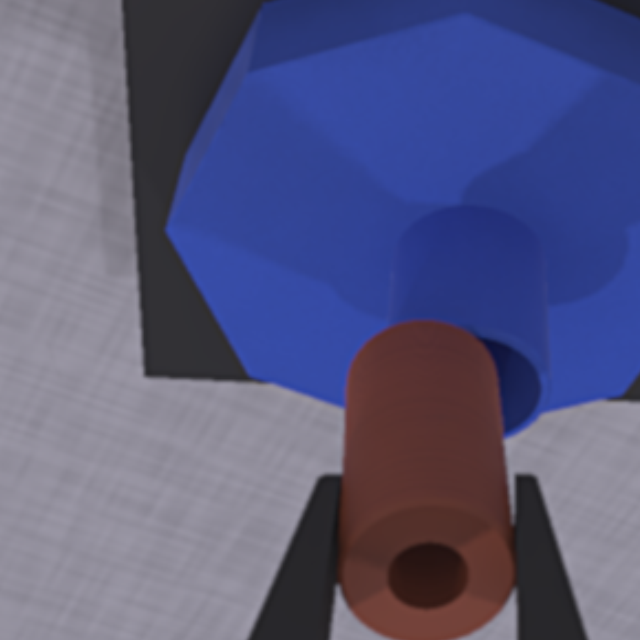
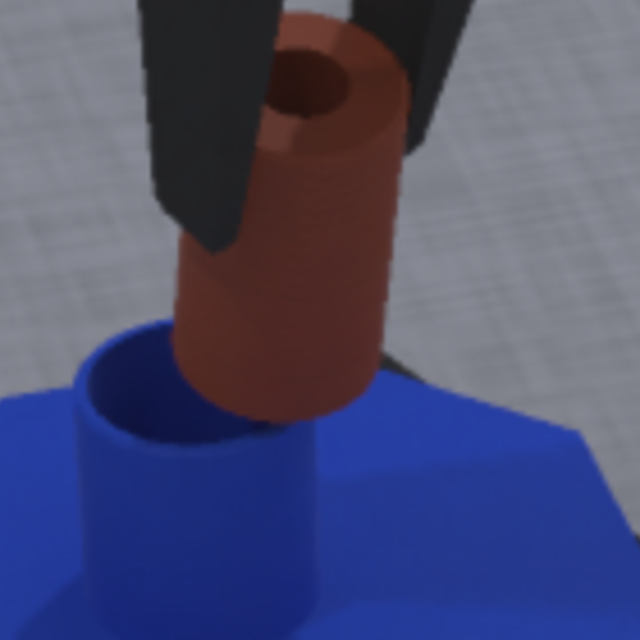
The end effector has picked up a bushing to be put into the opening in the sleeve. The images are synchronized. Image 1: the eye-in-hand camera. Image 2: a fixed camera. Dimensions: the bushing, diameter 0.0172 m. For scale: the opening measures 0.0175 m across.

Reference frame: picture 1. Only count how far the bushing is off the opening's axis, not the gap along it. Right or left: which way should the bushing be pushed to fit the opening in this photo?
It should be pushed to the right.
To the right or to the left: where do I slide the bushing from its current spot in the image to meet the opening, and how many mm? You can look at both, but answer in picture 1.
To the right, 5 mm
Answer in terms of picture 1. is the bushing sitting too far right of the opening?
no
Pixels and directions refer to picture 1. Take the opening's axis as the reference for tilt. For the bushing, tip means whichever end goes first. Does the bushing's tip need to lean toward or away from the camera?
It needs to lean toward the camera.
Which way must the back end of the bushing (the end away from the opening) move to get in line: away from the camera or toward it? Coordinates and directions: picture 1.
Away from the camera
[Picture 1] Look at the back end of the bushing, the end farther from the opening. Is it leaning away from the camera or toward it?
Toward it
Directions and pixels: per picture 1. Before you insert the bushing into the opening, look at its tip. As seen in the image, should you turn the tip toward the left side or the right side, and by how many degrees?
The right side, 3 degrees
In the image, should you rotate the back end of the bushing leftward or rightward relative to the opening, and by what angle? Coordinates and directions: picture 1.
Leftward, 3°
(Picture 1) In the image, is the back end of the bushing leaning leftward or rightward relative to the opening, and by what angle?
Rightward, 3°
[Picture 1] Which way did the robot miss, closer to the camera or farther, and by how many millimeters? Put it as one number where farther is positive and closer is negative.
-5 mm
